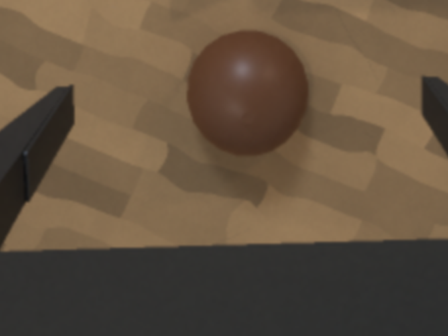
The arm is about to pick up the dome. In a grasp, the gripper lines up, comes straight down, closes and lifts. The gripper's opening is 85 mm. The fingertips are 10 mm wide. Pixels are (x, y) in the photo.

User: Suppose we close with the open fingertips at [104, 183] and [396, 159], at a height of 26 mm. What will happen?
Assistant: The fingers miss it, and close on air.
